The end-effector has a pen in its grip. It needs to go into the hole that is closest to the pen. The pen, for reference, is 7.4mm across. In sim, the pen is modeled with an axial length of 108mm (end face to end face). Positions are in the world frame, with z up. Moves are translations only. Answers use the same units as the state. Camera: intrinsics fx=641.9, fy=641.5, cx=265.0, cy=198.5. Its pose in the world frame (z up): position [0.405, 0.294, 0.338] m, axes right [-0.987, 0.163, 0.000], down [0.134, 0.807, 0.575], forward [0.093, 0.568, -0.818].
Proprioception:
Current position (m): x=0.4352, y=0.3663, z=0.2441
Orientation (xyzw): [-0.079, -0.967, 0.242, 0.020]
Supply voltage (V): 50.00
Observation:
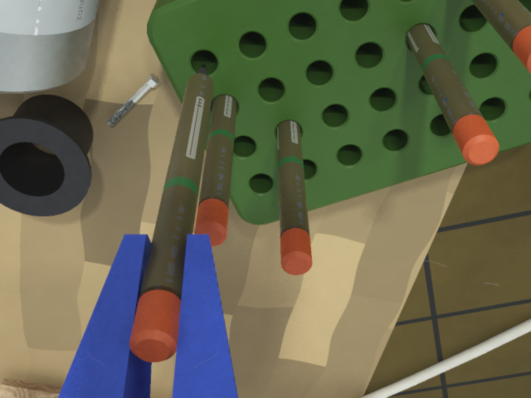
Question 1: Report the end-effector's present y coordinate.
0.3663
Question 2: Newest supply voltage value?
50.00 V
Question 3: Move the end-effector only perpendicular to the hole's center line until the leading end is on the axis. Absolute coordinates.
x=0.4352, y=0.3664, z=0.2441
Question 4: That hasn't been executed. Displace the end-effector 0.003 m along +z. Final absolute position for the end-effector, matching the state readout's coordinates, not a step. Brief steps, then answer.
Now at x=0.4352, y=0.3663, z=0.2441
Move by x=0.0000, y=0.0000, z=0.0030
x: 0.4352 + 0.0000 = 0.4352
y: 0.3663 + 0.0000 = 0.3663
z: 0.2441 + 0.0030 = 0.2471
Answer: x=0.4352, y=0.3663, z=0.2471
